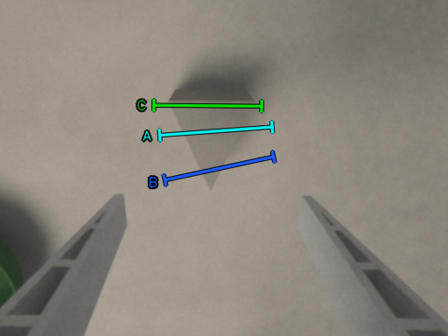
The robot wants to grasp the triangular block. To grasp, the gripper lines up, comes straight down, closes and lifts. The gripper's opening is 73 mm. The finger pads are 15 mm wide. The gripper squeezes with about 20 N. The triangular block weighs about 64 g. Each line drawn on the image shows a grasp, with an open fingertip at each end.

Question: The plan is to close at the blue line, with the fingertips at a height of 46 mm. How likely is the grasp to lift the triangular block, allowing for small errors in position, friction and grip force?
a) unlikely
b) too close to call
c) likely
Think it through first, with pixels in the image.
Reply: Open fingertips: (164, 180) and (273, 156)
Way in: clear.
Between the pads: nothing. They close 3 mm short of it.
Answer: a
